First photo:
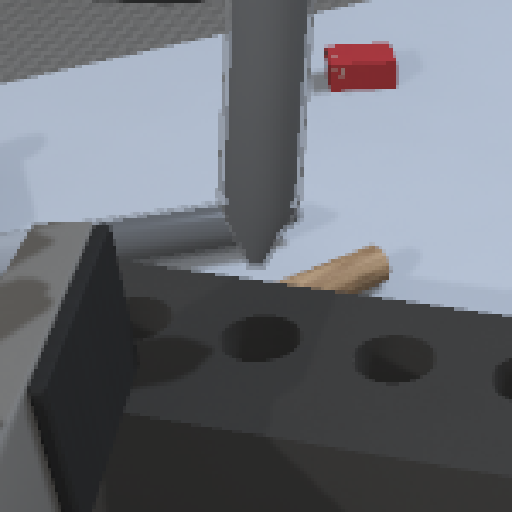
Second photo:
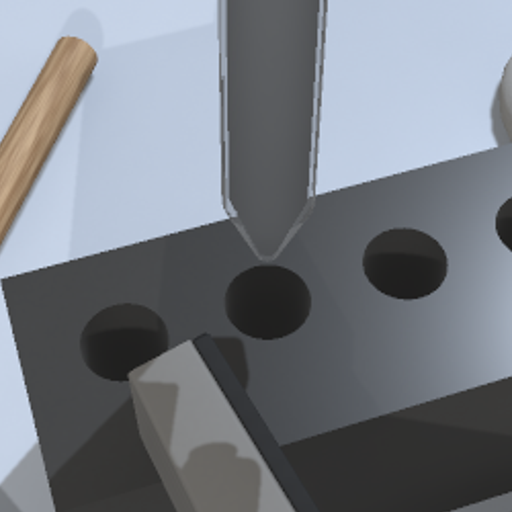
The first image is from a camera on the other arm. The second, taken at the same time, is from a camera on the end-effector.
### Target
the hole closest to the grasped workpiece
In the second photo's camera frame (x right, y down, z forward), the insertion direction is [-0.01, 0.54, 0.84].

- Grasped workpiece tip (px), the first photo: (255,266)
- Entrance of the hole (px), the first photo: (260,338)
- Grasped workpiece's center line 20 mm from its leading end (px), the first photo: (263,131)
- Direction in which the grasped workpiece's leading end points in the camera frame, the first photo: [-0.12, 0.93, 0.35]
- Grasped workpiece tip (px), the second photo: (267,253)
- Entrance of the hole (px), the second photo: (267,301)
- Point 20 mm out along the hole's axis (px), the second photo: (266,217)
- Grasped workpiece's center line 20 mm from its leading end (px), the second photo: (269,139)
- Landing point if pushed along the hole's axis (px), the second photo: (267,301)
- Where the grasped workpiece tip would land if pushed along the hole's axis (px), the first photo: (260,338)

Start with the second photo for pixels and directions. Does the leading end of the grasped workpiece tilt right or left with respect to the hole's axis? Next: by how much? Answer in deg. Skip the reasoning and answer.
1° left

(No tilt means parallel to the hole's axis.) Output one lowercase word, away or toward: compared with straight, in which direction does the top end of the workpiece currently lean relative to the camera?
away

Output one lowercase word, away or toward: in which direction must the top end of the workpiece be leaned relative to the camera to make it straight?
toward

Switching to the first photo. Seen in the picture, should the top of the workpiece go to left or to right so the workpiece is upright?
left

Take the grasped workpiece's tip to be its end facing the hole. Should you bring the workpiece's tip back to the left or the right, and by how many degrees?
The right, 6°
